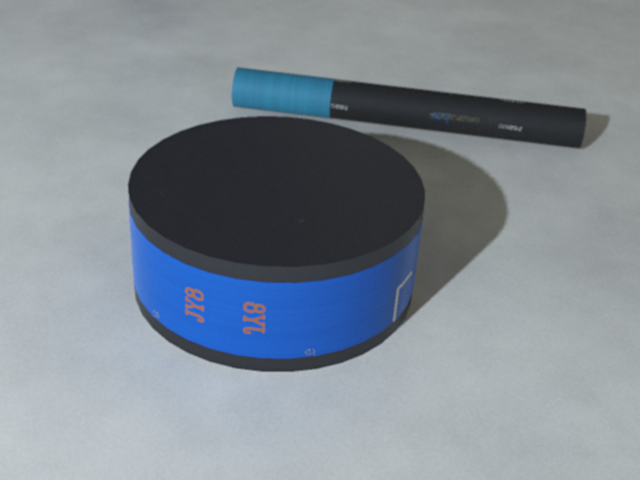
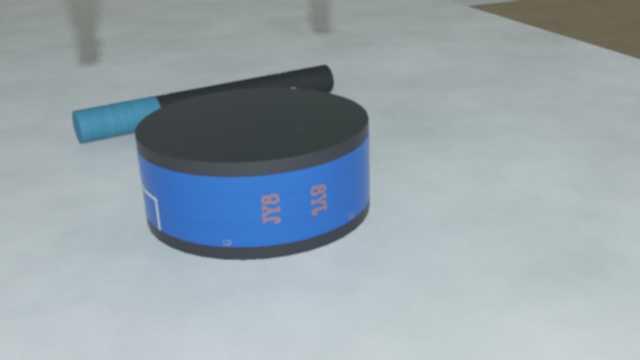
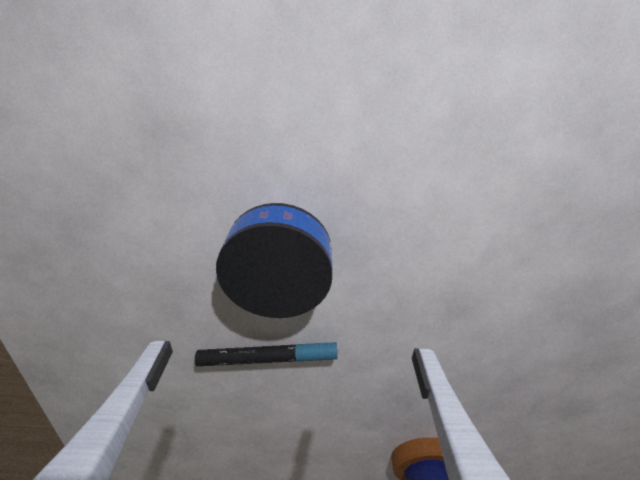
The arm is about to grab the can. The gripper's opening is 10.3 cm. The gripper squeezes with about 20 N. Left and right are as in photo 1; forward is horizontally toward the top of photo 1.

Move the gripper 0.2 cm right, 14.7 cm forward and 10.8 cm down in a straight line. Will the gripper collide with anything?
No.
